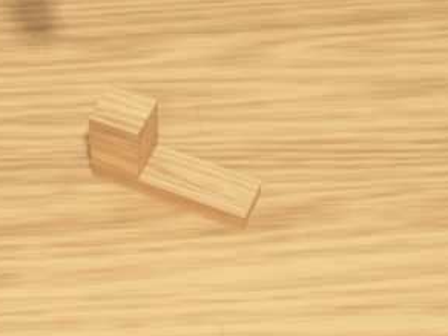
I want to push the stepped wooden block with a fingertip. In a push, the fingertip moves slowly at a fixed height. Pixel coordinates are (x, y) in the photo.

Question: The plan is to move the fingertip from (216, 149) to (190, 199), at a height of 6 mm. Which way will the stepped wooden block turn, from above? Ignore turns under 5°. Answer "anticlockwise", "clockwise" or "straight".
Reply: clockwise
